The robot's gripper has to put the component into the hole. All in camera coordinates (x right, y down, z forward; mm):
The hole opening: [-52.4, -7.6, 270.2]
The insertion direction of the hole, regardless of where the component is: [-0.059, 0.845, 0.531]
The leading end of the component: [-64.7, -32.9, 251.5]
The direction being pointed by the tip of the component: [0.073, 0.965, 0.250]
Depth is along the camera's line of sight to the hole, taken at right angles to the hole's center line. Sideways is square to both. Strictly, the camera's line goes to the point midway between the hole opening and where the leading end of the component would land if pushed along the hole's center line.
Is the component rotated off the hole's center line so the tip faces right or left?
Right
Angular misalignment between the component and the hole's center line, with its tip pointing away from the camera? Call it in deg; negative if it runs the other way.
-18.9
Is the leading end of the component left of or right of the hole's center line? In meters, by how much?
Left, 0.0144 m
